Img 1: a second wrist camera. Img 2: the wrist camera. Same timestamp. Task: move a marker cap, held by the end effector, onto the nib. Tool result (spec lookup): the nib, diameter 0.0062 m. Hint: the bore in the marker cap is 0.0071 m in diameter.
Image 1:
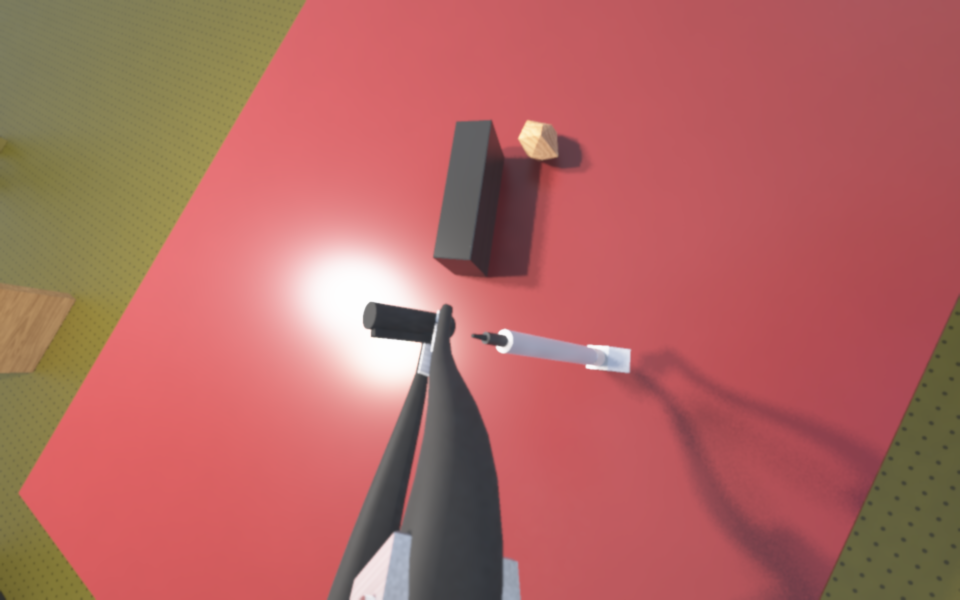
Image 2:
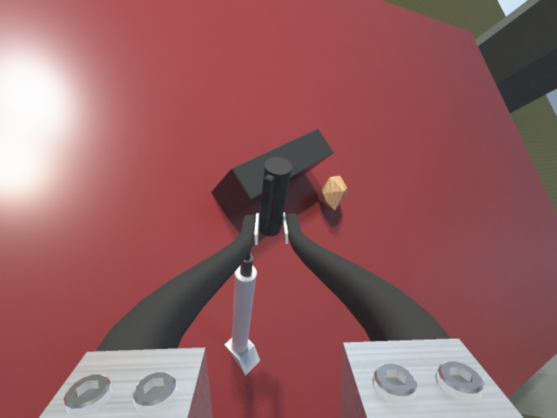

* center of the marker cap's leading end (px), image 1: [448, 327]
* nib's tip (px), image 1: [472, 335]
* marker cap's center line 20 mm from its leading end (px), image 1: [401, 320]
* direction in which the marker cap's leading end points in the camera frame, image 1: [0.72, 0.17, 0.67]
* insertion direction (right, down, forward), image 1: [0.72, 0.19, 0.66]
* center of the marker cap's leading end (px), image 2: [269, 228]
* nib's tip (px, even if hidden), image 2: [248, 247]
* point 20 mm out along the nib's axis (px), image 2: [250, 217]
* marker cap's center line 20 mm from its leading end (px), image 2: [274, 191]
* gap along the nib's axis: 0.0211 m
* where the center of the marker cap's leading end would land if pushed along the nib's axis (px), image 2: [264, 259]
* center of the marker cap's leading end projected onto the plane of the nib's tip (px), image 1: [488, 334]

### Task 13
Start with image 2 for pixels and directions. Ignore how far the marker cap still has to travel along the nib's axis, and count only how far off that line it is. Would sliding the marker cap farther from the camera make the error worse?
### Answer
No

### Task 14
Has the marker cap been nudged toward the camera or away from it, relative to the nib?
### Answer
Toward it

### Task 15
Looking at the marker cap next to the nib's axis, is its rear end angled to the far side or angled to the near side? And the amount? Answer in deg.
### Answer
near side, 1°

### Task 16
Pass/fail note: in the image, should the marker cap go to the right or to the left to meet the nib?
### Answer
To the left
